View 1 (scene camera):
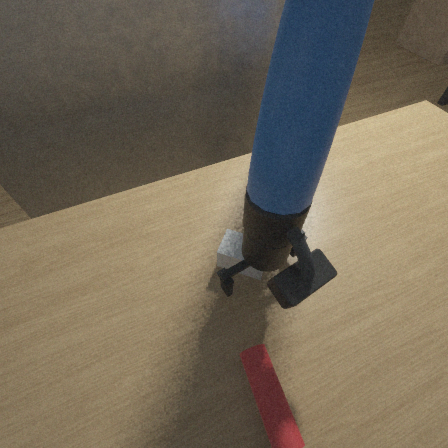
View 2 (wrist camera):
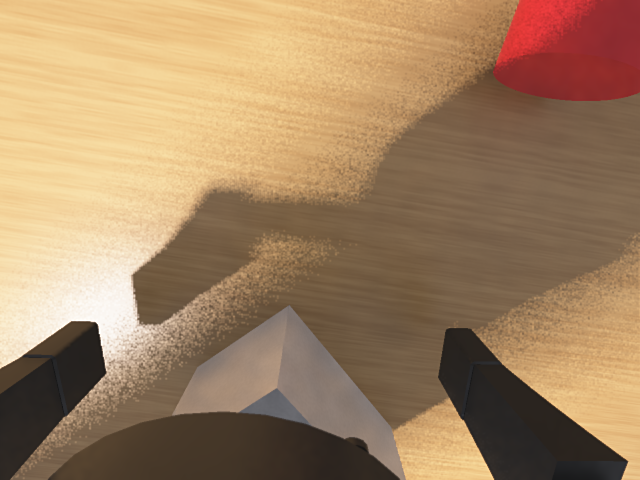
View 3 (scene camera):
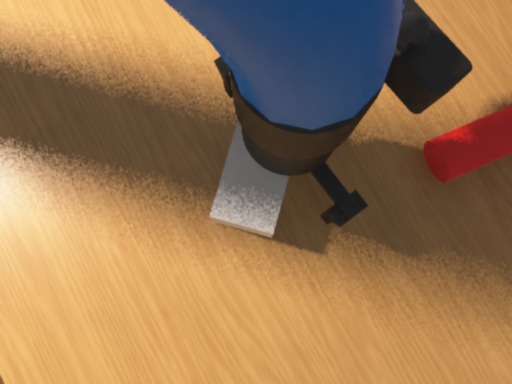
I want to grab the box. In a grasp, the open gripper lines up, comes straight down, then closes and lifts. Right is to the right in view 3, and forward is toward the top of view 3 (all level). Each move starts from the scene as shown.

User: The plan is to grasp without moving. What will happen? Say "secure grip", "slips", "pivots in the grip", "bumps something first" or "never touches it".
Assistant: slips

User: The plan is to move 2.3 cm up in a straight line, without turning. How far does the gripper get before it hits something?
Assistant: All the way

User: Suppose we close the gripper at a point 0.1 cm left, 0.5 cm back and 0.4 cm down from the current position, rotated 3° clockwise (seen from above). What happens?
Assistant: It slips out as the fingers close.

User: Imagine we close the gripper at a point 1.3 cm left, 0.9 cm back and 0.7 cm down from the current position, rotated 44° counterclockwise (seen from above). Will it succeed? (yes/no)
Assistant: yes

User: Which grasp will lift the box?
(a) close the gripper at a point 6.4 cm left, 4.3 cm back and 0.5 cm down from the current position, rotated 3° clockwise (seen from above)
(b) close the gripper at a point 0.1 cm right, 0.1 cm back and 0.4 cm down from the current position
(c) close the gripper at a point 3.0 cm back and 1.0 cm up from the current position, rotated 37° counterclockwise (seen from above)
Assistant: (c)

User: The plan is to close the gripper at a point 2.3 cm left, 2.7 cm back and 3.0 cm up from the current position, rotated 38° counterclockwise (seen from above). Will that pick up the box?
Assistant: No.

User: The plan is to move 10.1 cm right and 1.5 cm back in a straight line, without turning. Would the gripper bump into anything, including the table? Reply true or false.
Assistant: false

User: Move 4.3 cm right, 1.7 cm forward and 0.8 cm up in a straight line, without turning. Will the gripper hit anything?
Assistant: No

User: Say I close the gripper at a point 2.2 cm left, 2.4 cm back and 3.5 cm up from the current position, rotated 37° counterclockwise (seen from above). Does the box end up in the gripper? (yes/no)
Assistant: no
